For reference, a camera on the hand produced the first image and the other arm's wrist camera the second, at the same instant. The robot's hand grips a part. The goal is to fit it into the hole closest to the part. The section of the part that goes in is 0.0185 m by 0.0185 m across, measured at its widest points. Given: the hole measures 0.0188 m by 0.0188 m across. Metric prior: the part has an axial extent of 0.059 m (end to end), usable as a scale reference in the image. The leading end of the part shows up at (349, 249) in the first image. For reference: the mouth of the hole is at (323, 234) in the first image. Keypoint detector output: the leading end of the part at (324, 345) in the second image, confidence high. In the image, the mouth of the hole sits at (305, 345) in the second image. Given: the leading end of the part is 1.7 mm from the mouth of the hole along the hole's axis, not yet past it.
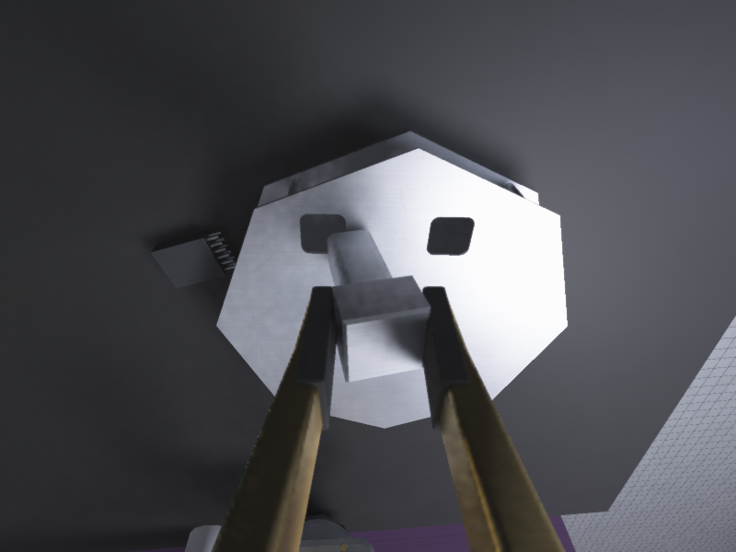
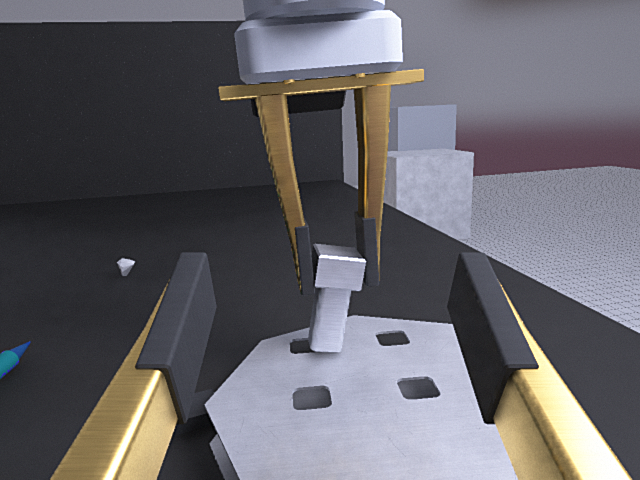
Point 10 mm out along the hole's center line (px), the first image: (322, 247)
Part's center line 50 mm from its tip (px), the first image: (379, 329)
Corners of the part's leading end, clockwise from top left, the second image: (309, 338), (335, 340), (339, 353), (312, 351)
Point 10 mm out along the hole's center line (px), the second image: (304, 330)
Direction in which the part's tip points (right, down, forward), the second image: [-0.14, 0.96, 0.23]
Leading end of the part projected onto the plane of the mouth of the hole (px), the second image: (324, 348)
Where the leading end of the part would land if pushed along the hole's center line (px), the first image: (349, 247)
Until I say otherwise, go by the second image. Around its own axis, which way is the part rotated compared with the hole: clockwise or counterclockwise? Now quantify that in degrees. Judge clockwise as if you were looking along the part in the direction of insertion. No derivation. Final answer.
Counterclockwise, 3°
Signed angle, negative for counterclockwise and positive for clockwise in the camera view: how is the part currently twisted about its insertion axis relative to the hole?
-3°
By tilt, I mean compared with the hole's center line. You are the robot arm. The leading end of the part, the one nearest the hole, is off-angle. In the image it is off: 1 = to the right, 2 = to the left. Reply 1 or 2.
2
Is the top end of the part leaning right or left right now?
Right
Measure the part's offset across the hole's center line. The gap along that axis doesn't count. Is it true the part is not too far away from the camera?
Yes
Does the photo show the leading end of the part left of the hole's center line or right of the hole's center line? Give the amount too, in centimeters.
Right, 1.1 cm
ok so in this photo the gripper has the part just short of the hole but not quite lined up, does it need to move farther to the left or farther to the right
farther to the left
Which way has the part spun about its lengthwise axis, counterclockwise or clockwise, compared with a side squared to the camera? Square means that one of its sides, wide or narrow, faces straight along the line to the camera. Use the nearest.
Counterclockwise
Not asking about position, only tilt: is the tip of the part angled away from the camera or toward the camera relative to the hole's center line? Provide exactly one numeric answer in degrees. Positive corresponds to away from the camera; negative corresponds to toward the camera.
-2
